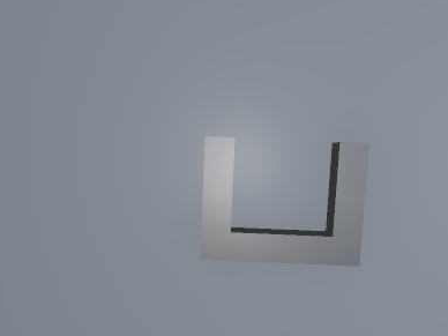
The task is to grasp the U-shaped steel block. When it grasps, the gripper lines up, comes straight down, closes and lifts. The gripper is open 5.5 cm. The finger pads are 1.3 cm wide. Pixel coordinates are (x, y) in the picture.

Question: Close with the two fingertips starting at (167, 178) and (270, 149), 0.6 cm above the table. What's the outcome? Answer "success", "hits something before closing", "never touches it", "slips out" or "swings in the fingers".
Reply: success
